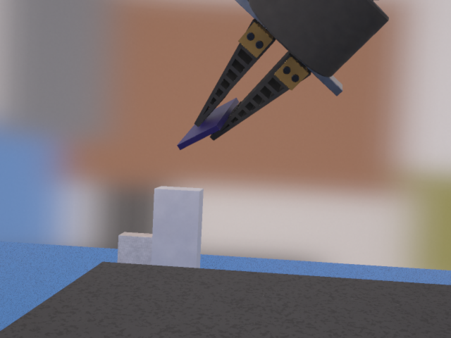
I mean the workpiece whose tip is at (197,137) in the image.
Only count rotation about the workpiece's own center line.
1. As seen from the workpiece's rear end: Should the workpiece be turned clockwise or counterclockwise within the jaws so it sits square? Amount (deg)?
18° clockwise
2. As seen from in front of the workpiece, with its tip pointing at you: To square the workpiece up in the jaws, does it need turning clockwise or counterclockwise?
counterclockwise
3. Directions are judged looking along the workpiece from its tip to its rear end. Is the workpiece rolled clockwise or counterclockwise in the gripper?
clockwise
